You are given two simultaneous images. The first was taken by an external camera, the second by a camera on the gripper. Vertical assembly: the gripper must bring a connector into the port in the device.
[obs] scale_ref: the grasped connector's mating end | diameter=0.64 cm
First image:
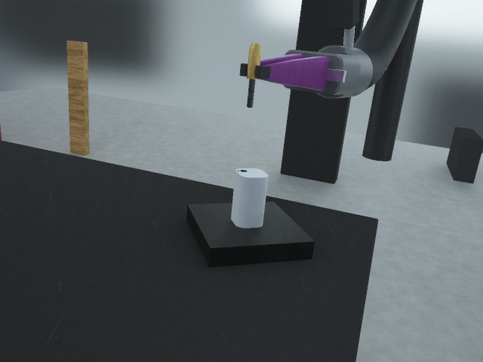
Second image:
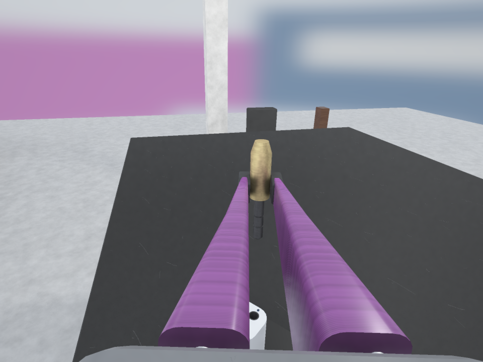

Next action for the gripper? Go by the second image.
It's lined up and straight, so guide it straight in.
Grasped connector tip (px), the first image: (249, 107)
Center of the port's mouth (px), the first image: (243, 171)
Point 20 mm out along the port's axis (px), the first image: (245, 153)
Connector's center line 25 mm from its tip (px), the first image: (251, 83)
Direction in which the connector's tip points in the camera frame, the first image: [-0.10, 0.95, 0.31]
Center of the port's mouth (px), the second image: (253, 315)
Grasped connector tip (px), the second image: (257, 237)
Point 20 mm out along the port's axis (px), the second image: (254, 295)
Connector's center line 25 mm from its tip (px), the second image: (259, 203)
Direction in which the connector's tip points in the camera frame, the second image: [-0.01, 0.92, 0.40]
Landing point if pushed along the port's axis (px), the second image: (253, 315)
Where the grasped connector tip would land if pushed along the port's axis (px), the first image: (243, 171)
